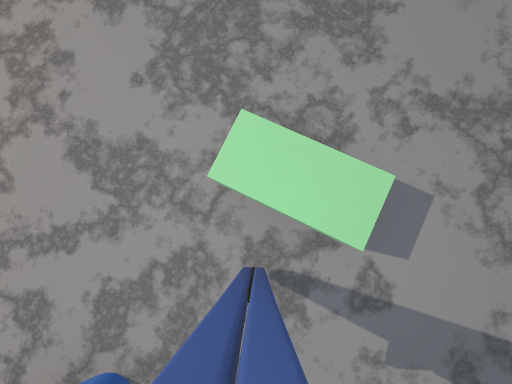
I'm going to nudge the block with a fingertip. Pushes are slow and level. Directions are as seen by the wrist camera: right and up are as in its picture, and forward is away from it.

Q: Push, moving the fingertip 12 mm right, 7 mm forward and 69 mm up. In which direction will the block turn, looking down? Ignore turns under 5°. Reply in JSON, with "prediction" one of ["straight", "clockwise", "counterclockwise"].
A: {"prediction": "clockwise"}
